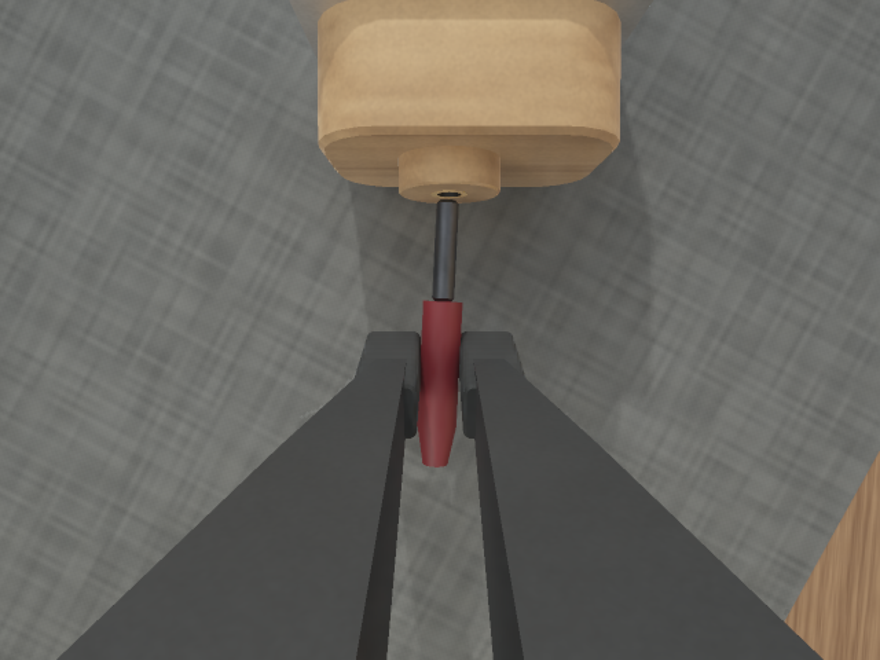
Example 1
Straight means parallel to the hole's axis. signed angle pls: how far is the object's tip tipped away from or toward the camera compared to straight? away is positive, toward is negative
-2.2°
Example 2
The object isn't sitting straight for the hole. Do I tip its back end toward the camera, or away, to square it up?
Toward
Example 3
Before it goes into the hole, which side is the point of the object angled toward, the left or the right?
It's angled toward the right.
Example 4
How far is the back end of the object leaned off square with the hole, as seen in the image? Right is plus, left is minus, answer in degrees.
-2.8°
